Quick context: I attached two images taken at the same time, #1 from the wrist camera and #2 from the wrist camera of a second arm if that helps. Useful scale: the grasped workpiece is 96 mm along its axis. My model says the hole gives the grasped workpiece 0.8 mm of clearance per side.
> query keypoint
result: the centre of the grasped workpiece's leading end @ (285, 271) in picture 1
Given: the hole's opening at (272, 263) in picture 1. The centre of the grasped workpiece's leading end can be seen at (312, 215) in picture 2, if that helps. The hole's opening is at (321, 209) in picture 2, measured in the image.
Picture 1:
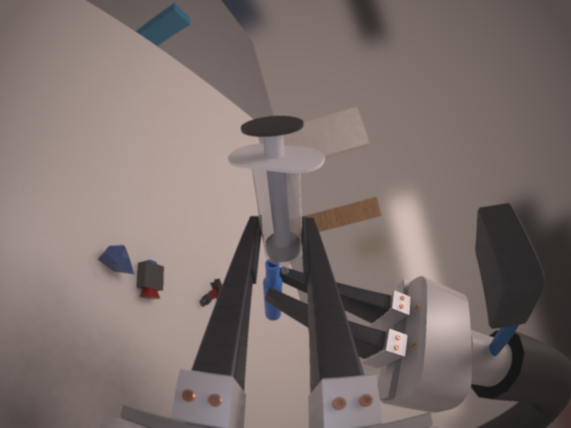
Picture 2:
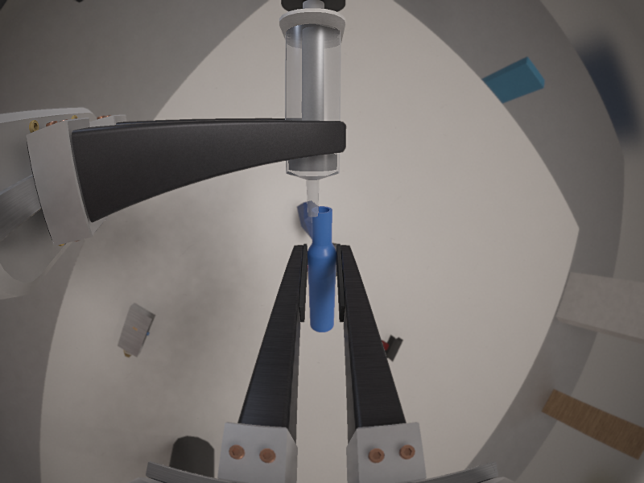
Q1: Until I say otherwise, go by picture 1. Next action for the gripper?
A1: Swing the grasped workpiece's back end 5° to the right and 2° toward the viewer, pivoting on its tip. Shift the grasped workpiece 8.8 mm to the left and 7.7 mm away from the viewer. Then slide it straight in.
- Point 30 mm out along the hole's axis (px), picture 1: (272, 231)
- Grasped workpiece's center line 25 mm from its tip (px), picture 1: (282, 244)
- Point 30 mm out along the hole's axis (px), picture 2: (321, 146)
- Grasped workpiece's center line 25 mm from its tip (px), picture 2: (312, 158)
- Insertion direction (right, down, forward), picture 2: [0.00, 0.89, 0.46]
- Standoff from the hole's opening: 1.4 mm
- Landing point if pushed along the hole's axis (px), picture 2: (313, 218)
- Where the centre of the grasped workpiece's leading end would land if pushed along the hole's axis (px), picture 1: (285, 272)
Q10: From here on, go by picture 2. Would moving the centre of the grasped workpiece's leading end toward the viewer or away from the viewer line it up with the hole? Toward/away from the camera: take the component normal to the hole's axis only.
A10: Away
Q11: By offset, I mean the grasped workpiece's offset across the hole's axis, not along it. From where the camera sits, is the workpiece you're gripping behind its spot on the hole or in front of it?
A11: In front
